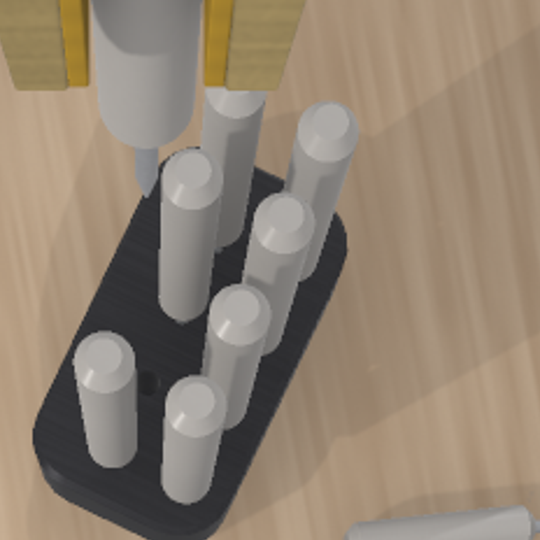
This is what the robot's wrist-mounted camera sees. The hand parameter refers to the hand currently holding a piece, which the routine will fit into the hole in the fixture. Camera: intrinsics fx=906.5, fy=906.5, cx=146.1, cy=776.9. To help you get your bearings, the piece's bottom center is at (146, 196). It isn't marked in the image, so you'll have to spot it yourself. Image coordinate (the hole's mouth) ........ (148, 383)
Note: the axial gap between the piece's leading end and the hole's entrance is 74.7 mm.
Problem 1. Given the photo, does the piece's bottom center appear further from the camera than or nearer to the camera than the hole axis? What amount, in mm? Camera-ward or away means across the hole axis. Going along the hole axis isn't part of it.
11.2 mm nearer

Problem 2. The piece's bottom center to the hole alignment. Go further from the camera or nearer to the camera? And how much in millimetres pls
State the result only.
11.2 mm further

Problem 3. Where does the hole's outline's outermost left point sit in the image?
(135, 383)

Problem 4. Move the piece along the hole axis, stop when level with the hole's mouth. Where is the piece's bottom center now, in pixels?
(146, 440)

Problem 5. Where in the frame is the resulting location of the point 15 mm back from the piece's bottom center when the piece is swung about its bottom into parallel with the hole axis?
(146, 98)
